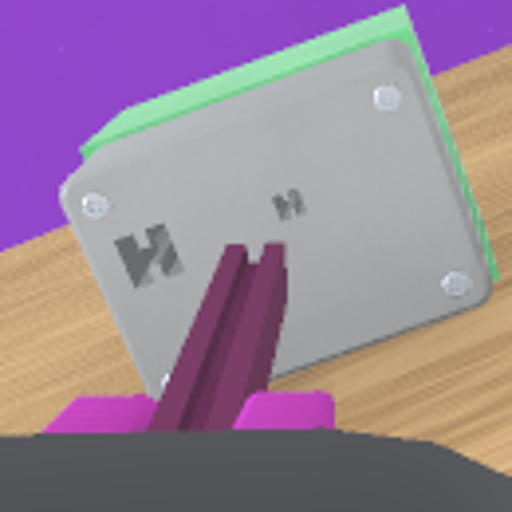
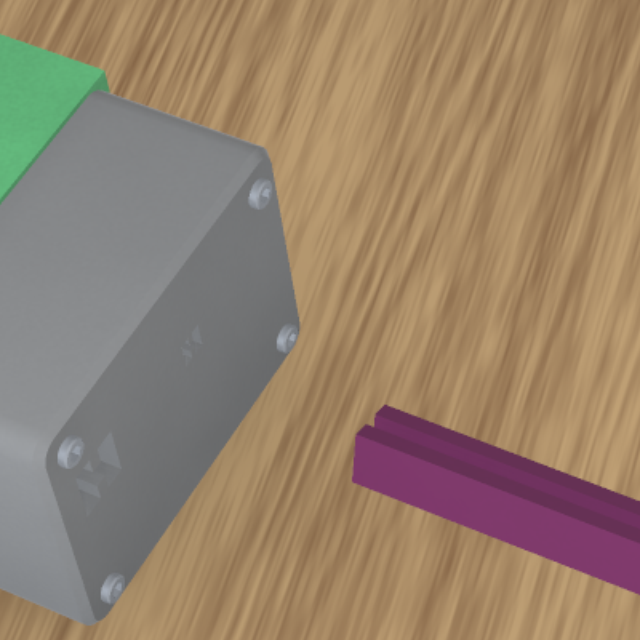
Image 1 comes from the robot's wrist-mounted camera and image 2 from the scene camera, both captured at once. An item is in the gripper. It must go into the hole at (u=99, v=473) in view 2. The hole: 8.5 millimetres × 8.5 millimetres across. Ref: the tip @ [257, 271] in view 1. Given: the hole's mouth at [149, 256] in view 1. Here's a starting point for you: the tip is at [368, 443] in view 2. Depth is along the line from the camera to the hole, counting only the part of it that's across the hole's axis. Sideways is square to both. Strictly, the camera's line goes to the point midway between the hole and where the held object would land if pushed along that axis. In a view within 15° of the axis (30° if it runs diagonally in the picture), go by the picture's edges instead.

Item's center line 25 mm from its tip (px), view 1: [239, 327]
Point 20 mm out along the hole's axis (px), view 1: [127, 292]
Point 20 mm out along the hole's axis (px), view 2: [230, 527]
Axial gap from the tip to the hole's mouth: 29 mm
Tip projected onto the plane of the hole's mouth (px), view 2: [181, 370]
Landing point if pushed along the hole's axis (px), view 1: [273, 222]
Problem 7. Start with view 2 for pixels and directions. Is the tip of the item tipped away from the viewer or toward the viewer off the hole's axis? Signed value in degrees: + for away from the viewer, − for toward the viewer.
0.0
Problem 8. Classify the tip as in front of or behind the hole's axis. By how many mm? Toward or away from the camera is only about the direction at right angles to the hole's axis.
12 mm behind
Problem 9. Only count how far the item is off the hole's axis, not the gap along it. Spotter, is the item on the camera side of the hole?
No
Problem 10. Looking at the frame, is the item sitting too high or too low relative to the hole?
Too high
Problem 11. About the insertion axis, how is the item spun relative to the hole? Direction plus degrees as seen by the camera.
CW 18.7°
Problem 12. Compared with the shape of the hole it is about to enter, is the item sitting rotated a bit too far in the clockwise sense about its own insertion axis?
Yes
